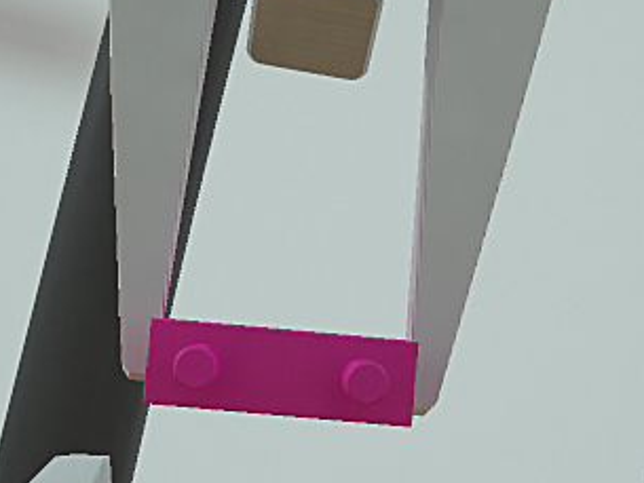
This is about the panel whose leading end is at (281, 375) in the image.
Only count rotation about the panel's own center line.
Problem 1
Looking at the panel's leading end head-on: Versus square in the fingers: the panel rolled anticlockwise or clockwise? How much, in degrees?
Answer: 2 degrees anticlockwise

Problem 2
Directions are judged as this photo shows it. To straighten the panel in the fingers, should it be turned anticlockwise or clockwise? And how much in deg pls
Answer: 2 degrees clockwise

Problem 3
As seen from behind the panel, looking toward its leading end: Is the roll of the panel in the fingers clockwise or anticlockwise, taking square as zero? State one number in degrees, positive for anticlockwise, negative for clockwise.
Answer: -2

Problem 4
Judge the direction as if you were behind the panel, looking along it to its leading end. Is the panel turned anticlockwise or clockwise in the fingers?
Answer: Clockwise
